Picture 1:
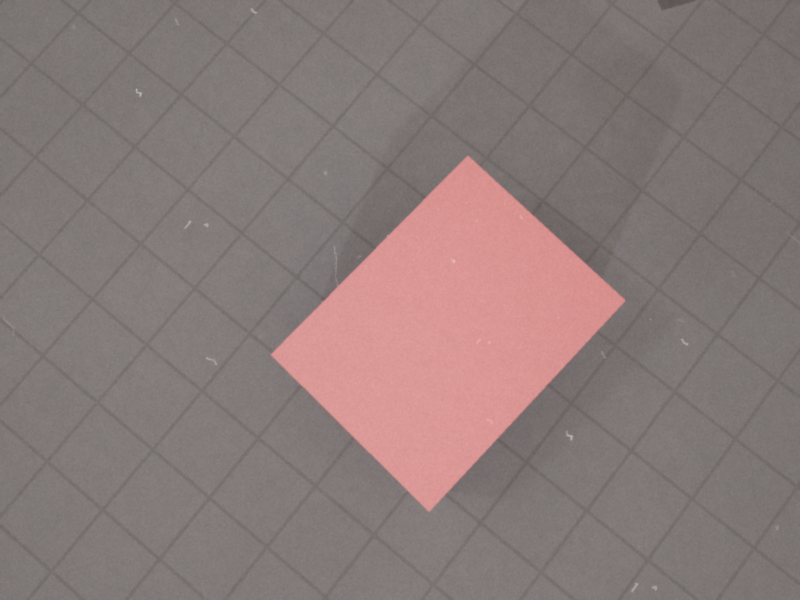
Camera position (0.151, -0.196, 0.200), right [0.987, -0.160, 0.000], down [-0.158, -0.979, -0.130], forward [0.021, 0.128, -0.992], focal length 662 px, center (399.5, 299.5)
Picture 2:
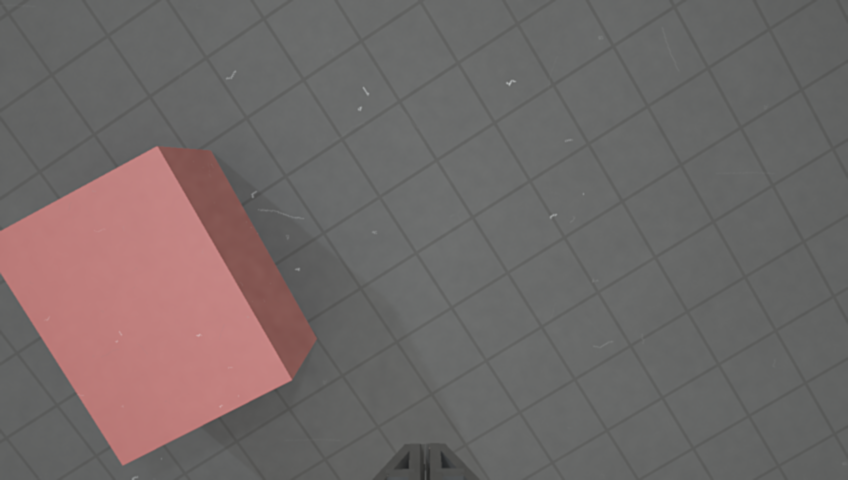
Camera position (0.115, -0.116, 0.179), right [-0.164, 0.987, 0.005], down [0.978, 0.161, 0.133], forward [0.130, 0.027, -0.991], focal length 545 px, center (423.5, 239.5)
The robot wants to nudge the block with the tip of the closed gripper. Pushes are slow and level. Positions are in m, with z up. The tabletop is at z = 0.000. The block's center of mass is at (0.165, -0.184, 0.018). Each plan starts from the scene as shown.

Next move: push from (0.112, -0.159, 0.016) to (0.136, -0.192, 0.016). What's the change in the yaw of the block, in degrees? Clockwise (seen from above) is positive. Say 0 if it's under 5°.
-32

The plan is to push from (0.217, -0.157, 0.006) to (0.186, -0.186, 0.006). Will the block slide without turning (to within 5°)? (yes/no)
no

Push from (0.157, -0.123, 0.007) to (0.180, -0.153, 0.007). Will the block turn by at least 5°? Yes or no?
Yes
